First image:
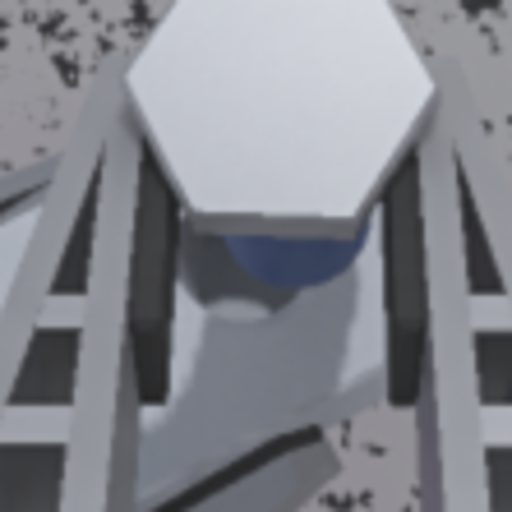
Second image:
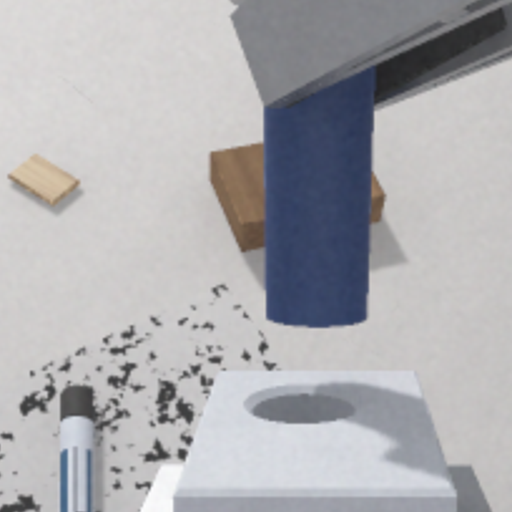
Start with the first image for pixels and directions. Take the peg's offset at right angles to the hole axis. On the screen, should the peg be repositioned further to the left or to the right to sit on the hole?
It should be repositioned further to the left.

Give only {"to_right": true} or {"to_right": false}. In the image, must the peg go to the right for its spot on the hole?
{"to_right": false}

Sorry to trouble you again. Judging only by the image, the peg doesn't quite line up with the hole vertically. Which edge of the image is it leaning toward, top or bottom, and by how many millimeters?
Top, 1.1 mm

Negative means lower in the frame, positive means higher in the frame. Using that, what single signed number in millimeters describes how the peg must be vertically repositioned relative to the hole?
-1.1 mm

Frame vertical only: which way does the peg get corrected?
Toward the bottom

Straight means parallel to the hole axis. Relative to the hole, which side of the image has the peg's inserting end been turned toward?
Left

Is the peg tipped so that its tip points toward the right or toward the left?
Its tip points toward the left.

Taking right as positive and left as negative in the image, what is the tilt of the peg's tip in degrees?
-2°
